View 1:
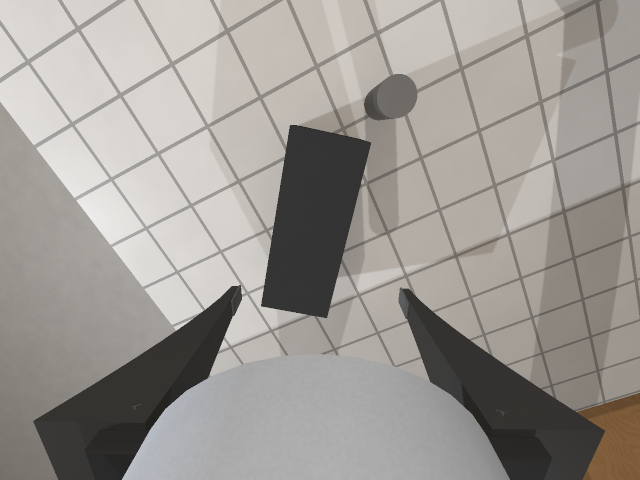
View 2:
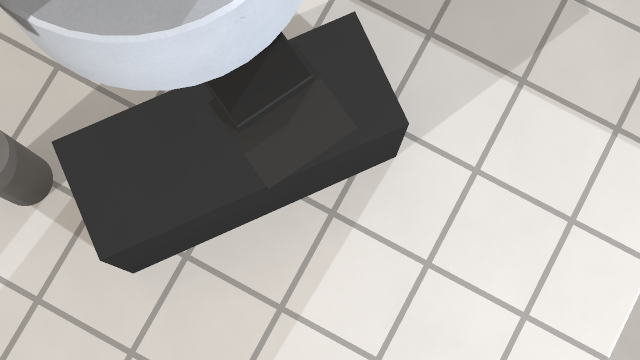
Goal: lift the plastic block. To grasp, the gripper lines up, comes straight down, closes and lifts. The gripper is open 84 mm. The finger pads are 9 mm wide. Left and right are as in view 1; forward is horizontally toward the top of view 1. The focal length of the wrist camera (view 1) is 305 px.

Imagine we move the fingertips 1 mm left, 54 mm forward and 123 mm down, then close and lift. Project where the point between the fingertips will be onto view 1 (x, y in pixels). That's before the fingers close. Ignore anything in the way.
[320, 163]

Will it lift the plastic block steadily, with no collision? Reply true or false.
false

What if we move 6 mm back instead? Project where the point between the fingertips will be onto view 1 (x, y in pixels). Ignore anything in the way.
[320, 302]

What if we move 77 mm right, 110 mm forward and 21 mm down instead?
[483, 65]
